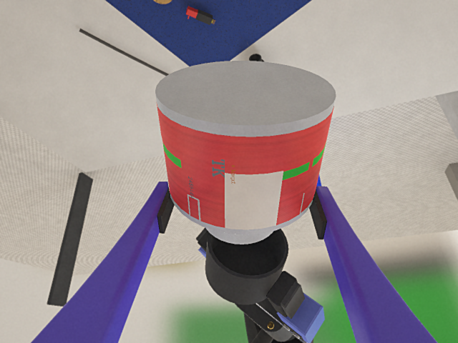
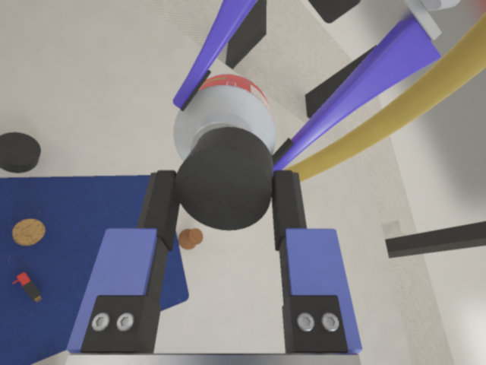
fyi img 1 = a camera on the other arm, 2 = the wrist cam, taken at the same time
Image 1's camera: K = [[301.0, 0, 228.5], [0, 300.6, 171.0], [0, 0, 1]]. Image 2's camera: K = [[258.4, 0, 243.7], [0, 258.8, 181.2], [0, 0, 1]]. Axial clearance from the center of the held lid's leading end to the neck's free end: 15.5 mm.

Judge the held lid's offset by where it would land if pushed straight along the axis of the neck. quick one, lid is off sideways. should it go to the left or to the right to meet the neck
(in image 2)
to the left
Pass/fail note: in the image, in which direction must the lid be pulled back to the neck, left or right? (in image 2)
Left
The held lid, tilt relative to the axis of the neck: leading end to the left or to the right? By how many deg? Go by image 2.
right, 7.1 degrees
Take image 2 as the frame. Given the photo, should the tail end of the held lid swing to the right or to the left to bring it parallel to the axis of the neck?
right
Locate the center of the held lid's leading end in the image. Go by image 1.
[248, 241]
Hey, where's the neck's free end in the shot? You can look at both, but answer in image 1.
[240, 216]
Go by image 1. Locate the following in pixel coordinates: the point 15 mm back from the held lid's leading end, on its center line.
[244, 256]
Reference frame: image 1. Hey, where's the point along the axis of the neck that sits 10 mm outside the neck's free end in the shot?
[239, 228]
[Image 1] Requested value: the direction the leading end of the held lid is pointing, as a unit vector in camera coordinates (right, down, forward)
[0.10, -0.76, -0.65]
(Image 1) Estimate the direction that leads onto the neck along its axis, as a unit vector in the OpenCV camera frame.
[0.00, -0.81, -0.58]
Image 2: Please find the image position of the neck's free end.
[222, 154]
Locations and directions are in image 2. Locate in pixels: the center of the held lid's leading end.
[232, 166]
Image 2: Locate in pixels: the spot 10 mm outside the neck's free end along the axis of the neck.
[221, 161]
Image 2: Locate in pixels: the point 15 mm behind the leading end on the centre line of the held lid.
[227, 179]
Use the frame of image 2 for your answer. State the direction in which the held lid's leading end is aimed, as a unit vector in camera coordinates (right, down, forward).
[0.12, -0.51, 0.85]
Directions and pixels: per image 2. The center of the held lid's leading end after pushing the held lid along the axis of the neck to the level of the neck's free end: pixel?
[233, 154]
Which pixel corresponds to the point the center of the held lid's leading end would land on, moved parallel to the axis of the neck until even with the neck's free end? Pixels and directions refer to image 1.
[249, 221]
